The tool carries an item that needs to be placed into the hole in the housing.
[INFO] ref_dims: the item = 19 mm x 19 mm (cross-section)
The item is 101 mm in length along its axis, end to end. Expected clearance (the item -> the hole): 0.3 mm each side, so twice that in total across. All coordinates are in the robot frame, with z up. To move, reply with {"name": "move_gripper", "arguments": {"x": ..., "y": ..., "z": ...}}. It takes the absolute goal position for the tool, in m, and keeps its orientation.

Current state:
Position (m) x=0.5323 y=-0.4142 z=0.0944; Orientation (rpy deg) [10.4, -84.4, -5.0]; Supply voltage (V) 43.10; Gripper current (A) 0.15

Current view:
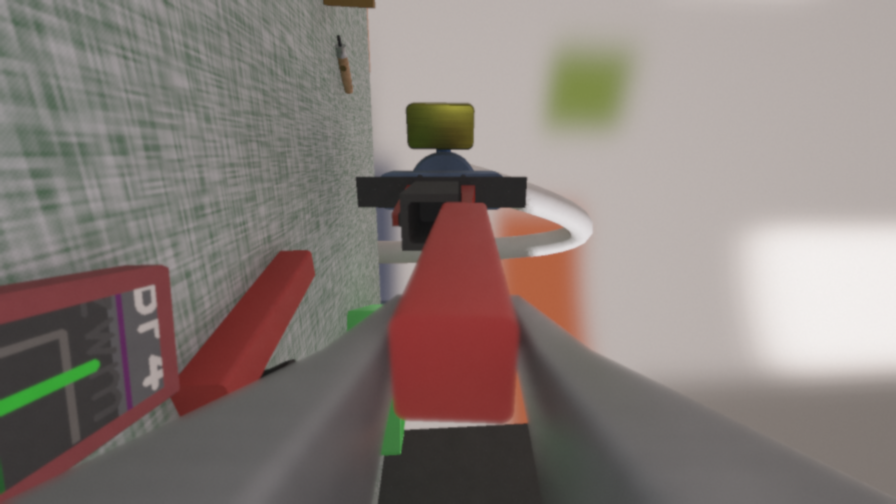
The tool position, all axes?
x=0.5323 y=-0.4142 z=0.0944
